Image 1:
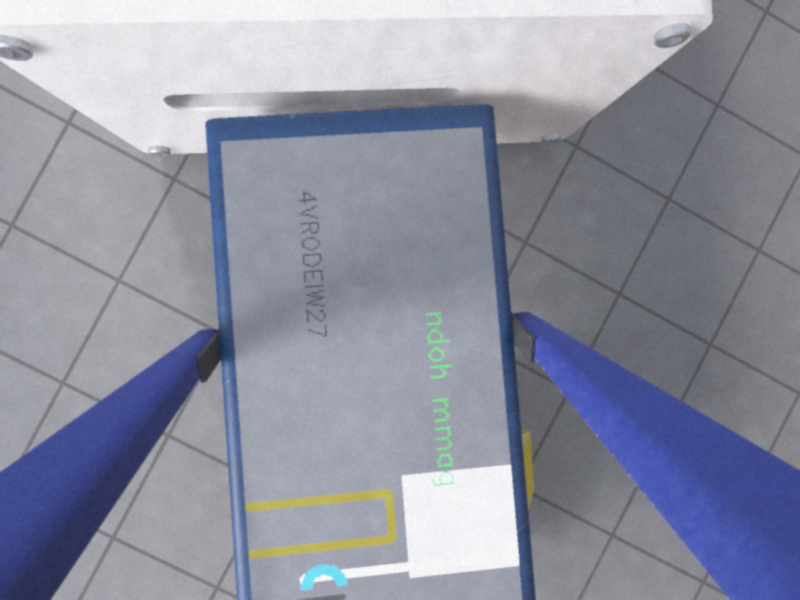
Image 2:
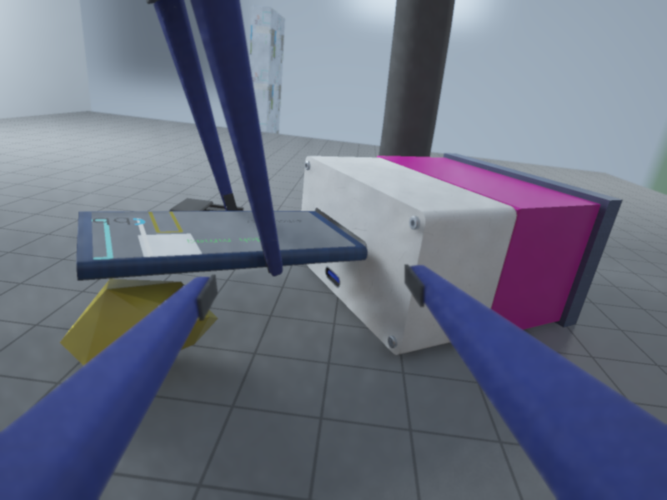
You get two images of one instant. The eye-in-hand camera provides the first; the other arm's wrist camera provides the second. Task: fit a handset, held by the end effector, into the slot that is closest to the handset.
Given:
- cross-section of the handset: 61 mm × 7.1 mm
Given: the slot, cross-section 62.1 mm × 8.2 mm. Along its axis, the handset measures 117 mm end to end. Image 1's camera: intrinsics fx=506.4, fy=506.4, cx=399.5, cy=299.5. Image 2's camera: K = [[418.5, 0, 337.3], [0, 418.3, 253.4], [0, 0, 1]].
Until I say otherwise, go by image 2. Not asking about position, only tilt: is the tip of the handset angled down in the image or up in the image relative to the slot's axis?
down
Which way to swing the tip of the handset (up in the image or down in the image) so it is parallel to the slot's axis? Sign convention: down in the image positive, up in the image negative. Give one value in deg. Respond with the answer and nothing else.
-2
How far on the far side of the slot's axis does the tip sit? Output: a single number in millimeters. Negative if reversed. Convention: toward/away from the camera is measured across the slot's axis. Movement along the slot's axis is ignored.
-7.6
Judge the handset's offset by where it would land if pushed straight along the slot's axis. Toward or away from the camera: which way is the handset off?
Toward the camera
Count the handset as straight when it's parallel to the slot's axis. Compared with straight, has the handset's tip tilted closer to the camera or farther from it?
Farther from the camera.
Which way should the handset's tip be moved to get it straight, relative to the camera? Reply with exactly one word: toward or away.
toward
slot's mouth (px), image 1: [316, 99]
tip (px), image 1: [352, 117]
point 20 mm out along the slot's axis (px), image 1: [321, 192]
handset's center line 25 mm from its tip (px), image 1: [361, 233]
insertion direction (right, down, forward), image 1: [-0.05, -1.00, -0.01]
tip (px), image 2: [337, 233]
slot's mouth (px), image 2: [337, 230]
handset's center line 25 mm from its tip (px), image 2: [293, 234]
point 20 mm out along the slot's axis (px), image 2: [304, 232]
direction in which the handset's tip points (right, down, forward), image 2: [0.87, -0.05, 0.50]
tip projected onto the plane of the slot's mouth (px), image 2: [344, 232]
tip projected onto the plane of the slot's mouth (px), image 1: [351, 95]
